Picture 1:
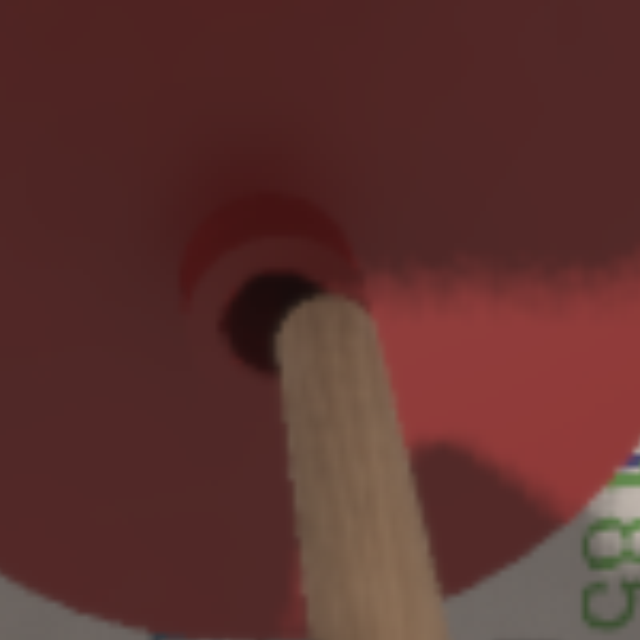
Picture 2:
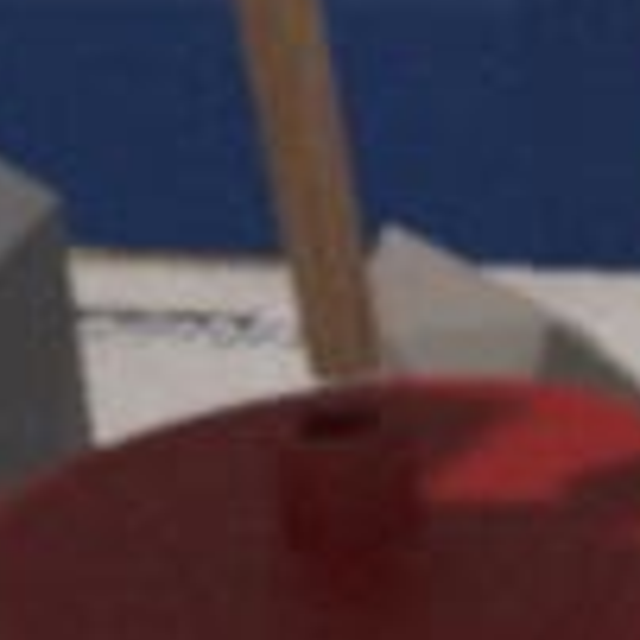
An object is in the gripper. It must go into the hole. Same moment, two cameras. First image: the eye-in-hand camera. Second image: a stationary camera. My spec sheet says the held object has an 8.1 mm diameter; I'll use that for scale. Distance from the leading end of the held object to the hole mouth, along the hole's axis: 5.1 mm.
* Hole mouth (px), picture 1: (279, 324)
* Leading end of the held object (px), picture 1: (328, 343)
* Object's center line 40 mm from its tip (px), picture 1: (368, 572)
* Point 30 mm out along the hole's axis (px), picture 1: (316, 475)
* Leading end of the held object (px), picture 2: (346, 365)
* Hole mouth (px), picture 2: (336, 422)
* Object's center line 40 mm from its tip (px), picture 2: (279, 12)
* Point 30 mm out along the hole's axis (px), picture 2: (293, 155)
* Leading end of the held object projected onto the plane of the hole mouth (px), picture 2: (353, 409)
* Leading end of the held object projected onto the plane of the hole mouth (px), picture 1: (321, 321)
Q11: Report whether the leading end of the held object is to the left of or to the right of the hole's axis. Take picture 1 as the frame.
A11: Right
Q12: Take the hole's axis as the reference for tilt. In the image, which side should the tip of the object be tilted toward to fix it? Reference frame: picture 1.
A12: Left
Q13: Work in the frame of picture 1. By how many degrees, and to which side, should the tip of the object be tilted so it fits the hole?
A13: 2° to the left
